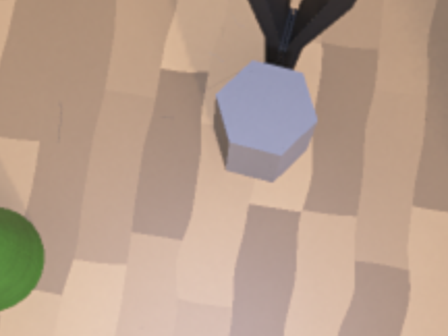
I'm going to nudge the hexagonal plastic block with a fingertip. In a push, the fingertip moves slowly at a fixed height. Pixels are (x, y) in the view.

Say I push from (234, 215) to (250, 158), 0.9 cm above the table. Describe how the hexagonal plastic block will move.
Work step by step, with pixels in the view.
In the view, it goes mostly up.
The center of mass is at (263, 123). Projected to the push's height, it's at (261, 131).
The push's line passes through the center of mass.
Pushing up, through the center of mass, slides it with almost no turn.
Answer: It slides along with almost no turn.
